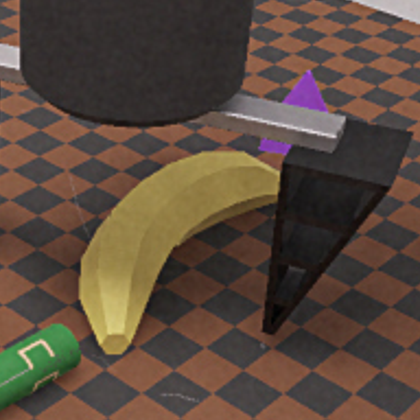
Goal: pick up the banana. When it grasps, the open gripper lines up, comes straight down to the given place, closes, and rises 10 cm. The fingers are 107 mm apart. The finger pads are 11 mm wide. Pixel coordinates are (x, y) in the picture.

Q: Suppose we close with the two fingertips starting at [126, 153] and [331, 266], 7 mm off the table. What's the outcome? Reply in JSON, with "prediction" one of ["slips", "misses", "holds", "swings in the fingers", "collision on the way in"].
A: {"prediction": "holds"}
